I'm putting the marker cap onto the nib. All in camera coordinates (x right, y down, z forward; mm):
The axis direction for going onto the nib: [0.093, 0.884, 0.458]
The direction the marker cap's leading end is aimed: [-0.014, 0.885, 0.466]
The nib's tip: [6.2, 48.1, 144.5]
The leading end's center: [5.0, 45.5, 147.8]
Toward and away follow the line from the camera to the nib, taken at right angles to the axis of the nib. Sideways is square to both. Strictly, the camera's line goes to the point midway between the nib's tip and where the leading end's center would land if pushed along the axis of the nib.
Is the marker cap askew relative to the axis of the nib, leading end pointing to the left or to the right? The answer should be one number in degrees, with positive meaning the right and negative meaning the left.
-6
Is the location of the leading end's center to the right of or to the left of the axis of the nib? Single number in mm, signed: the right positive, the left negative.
-1.0
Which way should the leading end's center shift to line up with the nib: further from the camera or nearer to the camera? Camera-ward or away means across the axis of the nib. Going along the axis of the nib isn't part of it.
Nearer
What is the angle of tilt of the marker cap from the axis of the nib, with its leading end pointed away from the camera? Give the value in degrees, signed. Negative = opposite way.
1
